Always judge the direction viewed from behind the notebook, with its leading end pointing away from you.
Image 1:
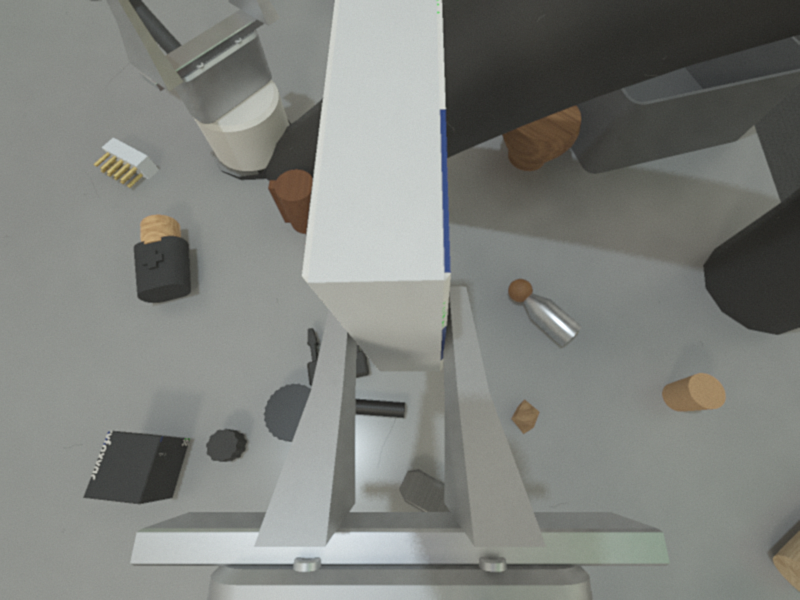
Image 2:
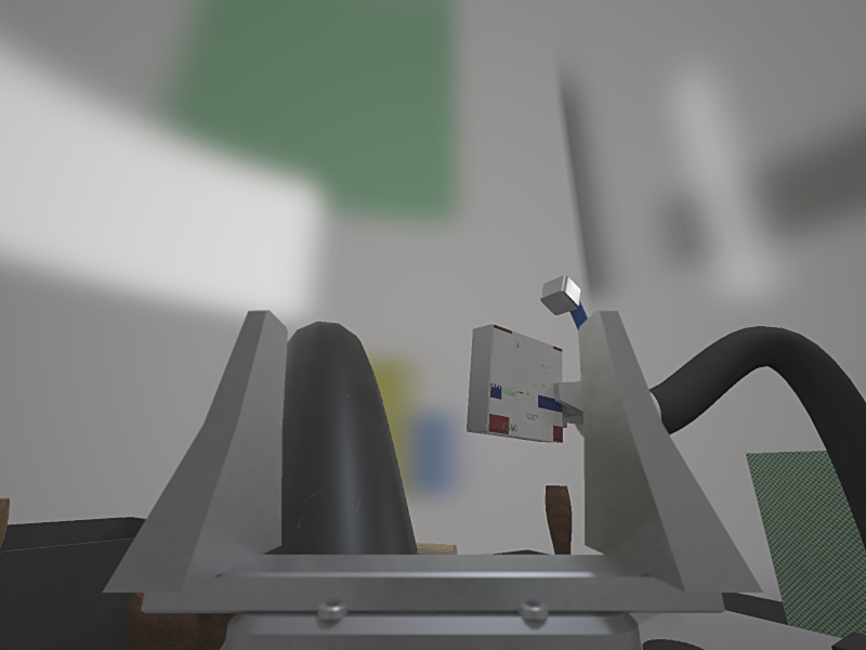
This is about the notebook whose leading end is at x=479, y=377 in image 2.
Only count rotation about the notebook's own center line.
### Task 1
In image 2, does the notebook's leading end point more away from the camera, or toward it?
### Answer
toward

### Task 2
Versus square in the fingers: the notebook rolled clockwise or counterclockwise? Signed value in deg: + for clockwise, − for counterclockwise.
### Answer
-5

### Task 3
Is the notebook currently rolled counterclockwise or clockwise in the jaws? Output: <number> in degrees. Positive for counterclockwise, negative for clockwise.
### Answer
5
